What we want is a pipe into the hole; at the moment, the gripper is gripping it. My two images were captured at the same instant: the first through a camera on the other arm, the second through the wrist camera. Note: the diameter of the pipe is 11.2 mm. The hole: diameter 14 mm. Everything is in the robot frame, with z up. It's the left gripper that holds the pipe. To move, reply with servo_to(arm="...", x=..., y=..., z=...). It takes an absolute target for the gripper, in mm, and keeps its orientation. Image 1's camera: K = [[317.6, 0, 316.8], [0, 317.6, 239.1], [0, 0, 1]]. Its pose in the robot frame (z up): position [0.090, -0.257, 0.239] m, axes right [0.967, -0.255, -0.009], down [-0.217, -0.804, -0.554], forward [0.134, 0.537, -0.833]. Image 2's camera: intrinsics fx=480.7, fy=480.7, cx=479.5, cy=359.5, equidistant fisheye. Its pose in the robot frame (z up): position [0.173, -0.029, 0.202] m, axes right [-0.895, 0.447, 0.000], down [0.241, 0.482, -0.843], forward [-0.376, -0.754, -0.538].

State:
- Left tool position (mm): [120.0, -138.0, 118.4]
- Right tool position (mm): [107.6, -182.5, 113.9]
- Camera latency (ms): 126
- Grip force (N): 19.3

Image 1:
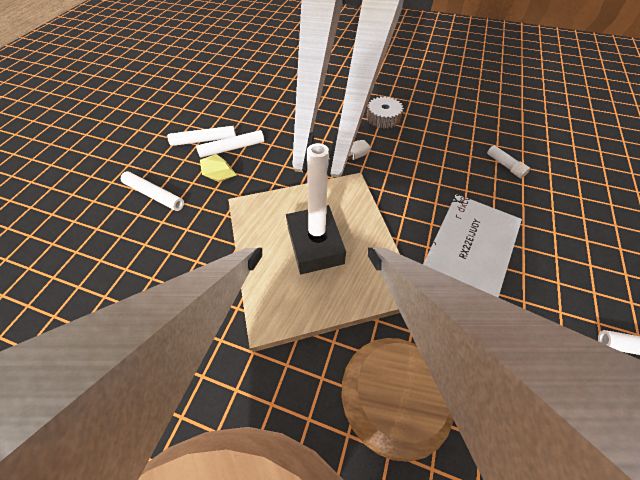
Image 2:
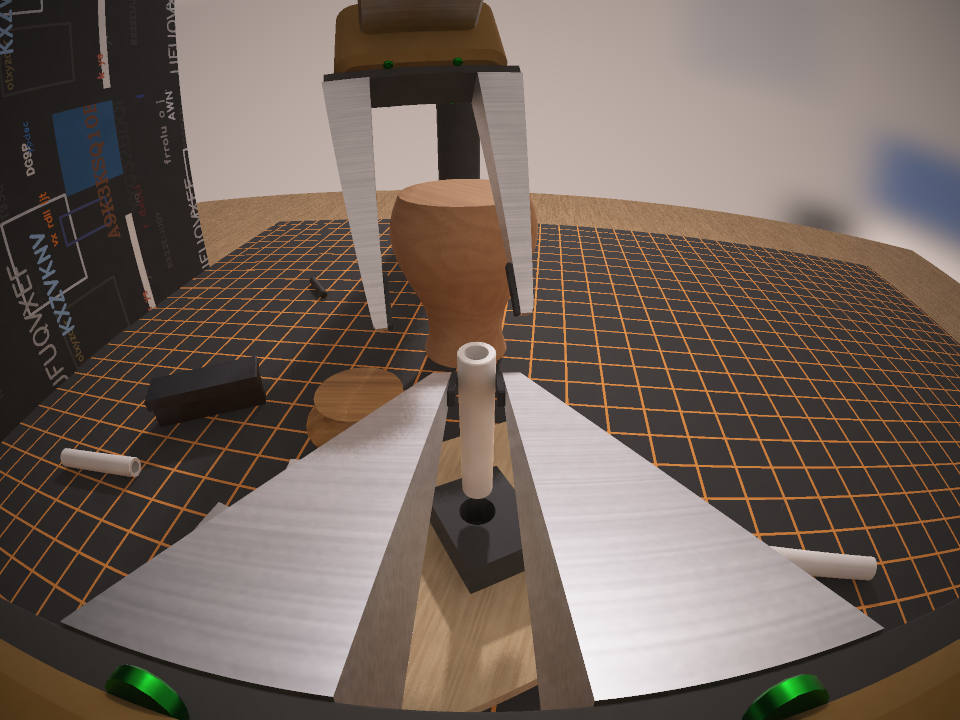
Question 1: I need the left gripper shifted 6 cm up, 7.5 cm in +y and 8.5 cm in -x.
servo_to(arm="left", x=35.0, y=-63.0, z=178.4)
